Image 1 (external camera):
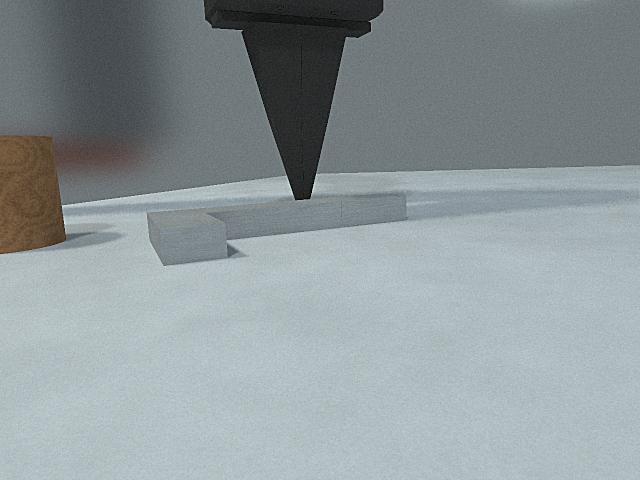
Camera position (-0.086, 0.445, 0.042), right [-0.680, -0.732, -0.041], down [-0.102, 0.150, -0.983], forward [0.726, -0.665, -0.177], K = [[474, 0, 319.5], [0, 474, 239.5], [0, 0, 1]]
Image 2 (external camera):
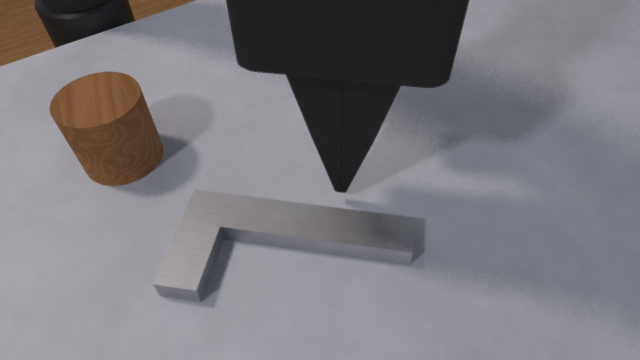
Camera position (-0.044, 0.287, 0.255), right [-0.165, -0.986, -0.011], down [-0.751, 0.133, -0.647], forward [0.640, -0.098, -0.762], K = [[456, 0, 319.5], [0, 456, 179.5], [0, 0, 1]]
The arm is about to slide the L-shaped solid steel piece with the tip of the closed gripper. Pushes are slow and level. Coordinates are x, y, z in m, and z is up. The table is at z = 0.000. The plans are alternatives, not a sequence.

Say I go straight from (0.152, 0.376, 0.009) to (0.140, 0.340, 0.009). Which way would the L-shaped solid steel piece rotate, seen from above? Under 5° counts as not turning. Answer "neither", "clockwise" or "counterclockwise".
neither

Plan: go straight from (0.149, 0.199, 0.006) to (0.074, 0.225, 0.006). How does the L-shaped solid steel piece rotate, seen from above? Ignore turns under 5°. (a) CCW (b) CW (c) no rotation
b

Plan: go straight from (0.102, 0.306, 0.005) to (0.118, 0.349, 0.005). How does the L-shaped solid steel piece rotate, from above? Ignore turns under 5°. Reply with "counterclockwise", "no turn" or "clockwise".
clockwise

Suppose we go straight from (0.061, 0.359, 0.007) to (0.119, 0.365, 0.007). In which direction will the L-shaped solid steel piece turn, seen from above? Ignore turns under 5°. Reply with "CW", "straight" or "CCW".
CW

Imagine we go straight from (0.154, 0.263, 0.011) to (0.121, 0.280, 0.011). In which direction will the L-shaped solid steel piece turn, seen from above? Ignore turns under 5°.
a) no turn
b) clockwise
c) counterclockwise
b

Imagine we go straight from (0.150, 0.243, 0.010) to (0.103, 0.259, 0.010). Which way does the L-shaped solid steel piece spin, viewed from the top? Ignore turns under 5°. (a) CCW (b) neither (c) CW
c

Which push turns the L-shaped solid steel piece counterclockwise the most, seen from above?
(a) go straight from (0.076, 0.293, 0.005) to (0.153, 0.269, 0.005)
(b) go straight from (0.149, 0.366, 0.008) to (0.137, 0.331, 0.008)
(a)

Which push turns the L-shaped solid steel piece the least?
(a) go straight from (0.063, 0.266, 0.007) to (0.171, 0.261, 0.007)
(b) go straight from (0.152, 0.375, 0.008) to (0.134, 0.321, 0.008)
(b)
